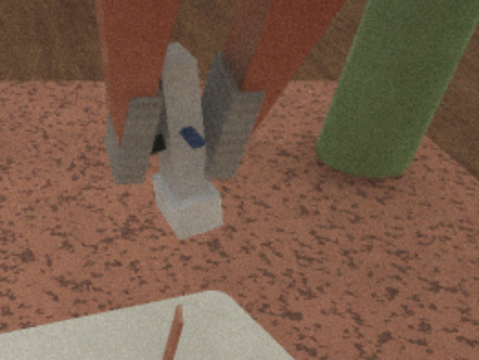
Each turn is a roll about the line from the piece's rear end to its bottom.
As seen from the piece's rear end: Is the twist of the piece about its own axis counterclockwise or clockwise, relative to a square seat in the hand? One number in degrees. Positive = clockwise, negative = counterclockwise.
-6
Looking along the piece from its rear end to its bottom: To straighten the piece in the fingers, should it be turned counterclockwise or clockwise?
clockwise
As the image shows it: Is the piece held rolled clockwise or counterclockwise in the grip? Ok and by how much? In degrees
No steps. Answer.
counterclockwise, 6 deg
